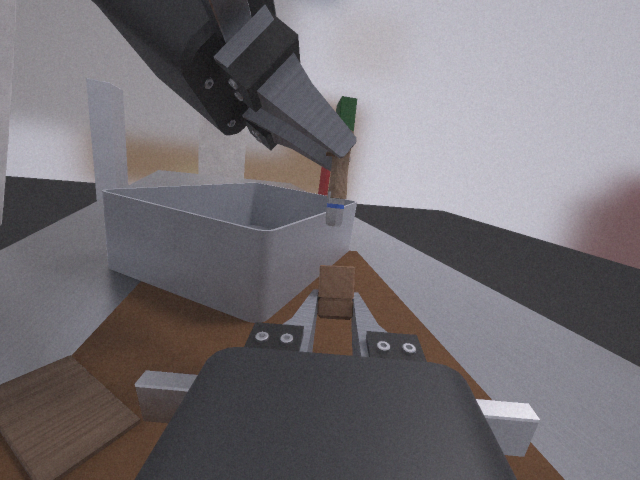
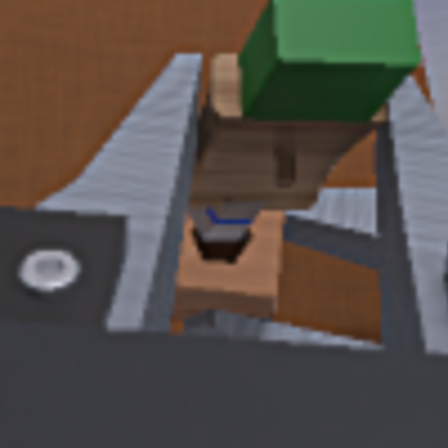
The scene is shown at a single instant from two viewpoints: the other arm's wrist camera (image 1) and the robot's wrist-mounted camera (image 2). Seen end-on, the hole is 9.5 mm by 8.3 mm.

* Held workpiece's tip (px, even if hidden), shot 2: (216, 214)
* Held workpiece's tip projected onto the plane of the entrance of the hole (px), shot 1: (331, 265)
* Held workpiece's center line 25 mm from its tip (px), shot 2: (260, 151)
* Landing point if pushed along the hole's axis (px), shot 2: (218, 252)

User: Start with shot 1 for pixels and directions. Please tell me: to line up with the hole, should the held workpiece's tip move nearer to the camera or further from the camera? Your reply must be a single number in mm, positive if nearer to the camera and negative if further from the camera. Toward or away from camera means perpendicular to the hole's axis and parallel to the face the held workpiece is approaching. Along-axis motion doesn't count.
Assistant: 0.1
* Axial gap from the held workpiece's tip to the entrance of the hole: 20.1 mm
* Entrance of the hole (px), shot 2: (221, 234)
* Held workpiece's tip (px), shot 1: (333, 225)

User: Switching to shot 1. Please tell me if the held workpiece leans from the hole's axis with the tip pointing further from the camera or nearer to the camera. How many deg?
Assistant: 12° further

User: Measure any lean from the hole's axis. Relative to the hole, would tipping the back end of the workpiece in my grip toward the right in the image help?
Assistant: No

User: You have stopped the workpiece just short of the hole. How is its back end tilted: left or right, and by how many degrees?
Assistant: Right, 3°
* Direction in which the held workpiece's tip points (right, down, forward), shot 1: [-0.10, 0.99, 0.12]
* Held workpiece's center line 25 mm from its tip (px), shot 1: (338, 175)
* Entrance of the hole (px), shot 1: (336, 265)
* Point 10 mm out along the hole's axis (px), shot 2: (221, 215)
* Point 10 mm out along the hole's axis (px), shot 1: (337, 245)
